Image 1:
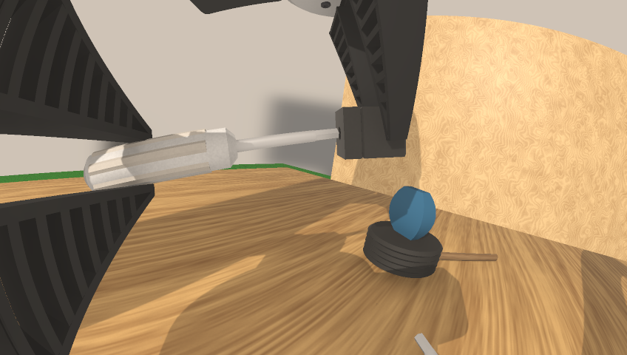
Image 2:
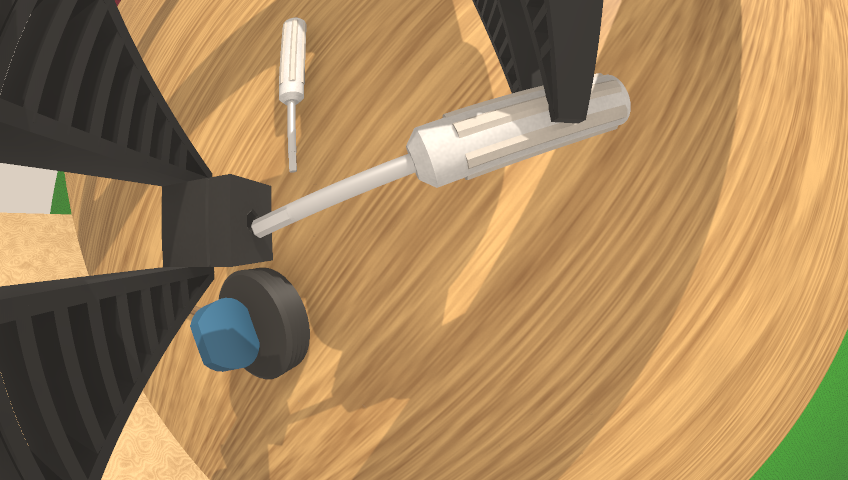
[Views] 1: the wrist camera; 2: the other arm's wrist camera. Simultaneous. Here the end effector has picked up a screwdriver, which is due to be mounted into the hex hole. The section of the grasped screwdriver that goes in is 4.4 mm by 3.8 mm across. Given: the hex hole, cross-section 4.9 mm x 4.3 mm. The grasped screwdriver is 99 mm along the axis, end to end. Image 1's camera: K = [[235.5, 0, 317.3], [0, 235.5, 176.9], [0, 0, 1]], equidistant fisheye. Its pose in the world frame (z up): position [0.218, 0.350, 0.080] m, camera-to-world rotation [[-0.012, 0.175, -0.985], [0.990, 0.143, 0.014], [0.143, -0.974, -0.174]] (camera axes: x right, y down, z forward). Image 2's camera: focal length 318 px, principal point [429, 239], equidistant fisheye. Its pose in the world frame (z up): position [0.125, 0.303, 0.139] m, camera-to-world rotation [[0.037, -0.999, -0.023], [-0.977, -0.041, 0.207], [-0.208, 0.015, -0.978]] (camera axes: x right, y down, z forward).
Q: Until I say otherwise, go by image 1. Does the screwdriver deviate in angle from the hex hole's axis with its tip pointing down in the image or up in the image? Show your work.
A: Tip at [337, 133]
50 mm back along its center line: [206, 151]
If it were straight, that would be at [214, 142]
The difference has a component of 7.4 px down in the image
At about 2.65 px/mm, that's 7.4 / 2.65 = 2.8 mm
Its back end leans asin(2.8 / 50) = 3° that way, so its tip points up in the image
Answer: Up
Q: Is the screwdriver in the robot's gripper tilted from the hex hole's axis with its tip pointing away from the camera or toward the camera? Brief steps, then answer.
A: If it were straight, the screwdriver would be seen about 81° from end-on
It's seen about 62° from end-on
Its back end leans 81 - 62 = 19° toward the camera, so its tip points away from the camera
Answer: Away
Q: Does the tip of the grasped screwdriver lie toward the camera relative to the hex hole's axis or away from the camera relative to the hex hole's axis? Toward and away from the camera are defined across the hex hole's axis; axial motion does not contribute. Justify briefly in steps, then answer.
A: Image 1: tip at [337, 133], hex hole at [339, 133]
Image 2: tip at [255, 229], hex hole at [252, 221]
Let g be the gap along the axis, d the offset away from image 1's camera, and s the offset downward in image 1
s ≈ 0.0 mm
In image 1 it looks 1.1 mm out along the axis: 0.99 g + 0.16 d = 1.1
In image 2 it looks 2.0 mm across the axis (down is positive): 1.0 d + 0.08 s = 2.0
Solving: g = 0.8 mm, d = 2.0 mm
Answer: Away
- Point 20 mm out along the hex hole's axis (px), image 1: [288, 136]
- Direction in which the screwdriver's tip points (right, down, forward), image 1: [0.92, -0.17, 0.36]
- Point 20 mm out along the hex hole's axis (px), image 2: [330, 216]
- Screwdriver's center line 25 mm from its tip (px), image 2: [351, 187]
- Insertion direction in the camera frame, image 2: [-1.00, 0.04, 0.02]
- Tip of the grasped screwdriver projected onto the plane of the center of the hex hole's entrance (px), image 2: [253, 229]
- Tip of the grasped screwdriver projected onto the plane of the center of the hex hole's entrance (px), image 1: [338, 133]
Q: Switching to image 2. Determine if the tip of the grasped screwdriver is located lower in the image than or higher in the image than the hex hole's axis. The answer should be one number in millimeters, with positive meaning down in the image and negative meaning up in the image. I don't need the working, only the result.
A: 2.0
